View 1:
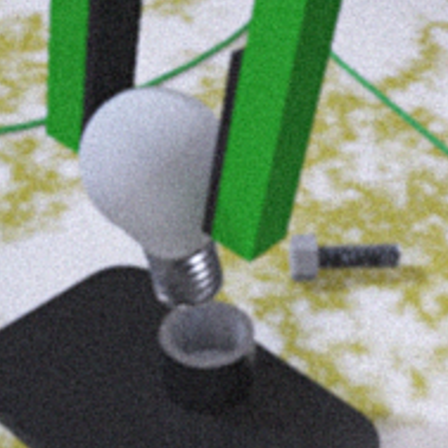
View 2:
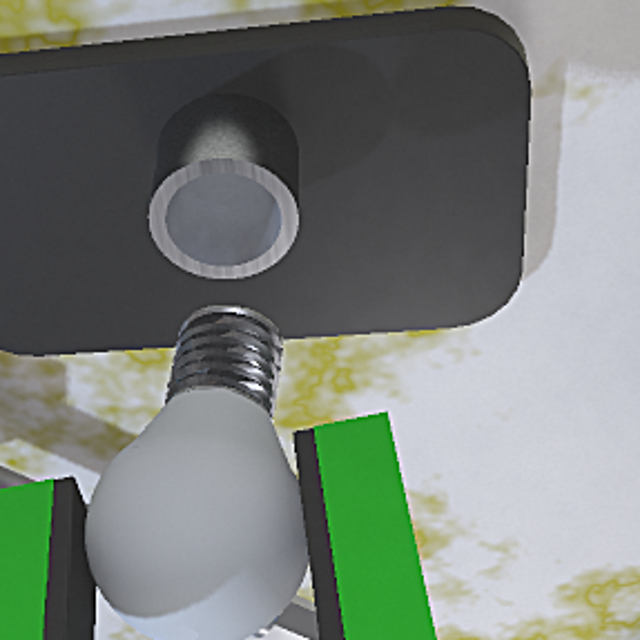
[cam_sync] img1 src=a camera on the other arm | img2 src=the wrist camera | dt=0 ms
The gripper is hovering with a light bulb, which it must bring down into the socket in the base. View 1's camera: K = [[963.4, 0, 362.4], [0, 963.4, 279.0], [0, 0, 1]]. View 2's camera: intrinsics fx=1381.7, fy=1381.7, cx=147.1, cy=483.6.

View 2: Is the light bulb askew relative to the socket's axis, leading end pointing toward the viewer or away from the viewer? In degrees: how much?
Toward, 8 deg
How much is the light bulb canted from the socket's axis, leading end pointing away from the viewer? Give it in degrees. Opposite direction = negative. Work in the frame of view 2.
-8
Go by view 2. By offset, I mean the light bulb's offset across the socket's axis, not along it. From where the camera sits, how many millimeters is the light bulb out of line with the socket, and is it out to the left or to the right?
2 mm, to the right
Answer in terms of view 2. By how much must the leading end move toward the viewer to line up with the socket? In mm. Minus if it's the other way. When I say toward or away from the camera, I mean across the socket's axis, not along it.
+4
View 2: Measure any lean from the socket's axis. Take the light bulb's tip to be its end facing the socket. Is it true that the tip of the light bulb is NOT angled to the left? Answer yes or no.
yes
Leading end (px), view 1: (190,286)
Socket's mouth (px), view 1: (207,332)
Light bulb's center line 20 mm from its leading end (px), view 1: (166,194)
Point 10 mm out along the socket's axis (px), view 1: (206,292)
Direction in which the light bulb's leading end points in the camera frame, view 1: [0.07, 0.72, 0.69]
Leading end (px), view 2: (231,337)
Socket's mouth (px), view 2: (223,221)
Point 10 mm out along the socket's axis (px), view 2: (219,276)
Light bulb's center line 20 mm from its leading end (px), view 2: (206,485)
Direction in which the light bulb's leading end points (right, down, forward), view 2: [0.16, -0.82, 0.55]
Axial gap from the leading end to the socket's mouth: 15 mm
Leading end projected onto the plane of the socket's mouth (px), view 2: (236,251)
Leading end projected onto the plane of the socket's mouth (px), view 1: (193,347)
